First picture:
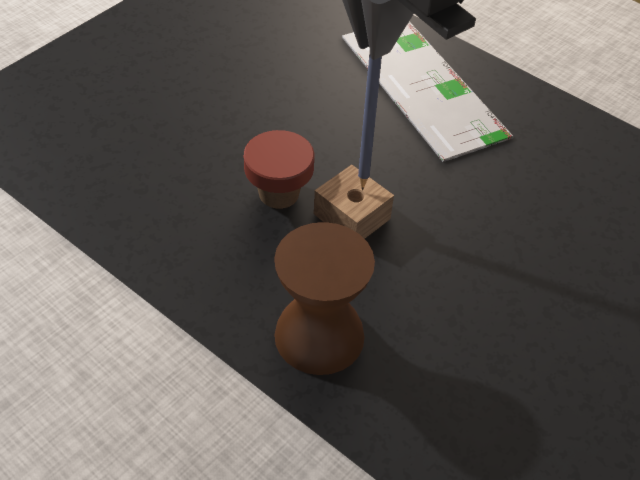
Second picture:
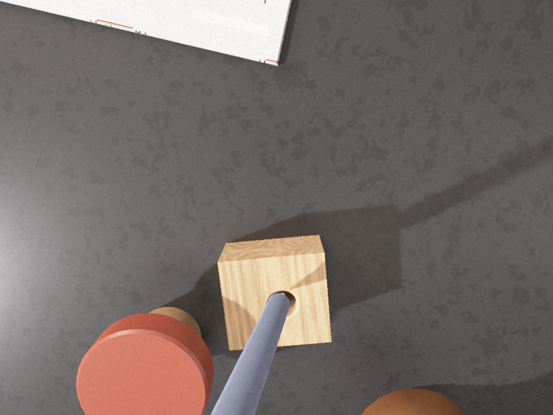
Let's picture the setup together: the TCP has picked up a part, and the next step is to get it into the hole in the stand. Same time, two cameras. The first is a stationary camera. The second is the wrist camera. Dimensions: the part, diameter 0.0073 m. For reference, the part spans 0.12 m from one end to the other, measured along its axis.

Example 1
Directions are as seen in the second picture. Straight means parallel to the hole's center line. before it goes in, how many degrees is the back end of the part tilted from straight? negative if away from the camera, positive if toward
+7°
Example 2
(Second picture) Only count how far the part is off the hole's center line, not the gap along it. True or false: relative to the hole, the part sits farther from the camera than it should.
False
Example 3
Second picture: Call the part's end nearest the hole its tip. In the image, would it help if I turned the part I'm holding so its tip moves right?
No
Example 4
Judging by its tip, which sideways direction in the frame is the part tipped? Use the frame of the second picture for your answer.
Right
